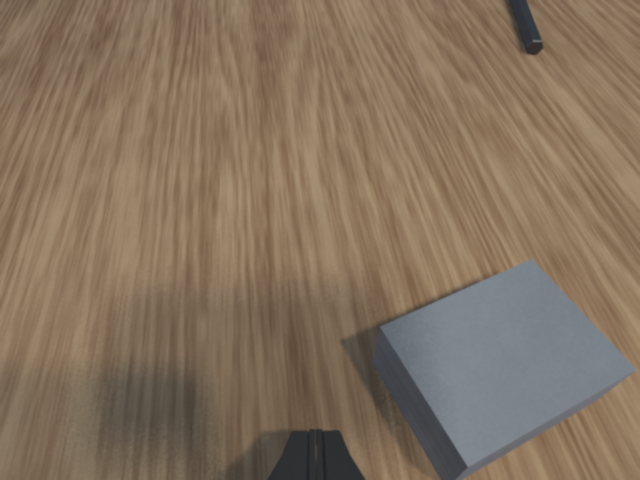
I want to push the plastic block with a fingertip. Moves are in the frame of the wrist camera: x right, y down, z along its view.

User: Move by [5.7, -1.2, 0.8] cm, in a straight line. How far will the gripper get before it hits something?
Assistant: About 2.2 cm

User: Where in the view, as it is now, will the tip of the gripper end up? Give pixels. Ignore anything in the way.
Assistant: [549, 388]

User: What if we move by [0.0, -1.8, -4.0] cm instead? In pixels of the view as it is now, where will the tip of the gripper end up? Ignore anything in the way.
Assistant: [313, 449]
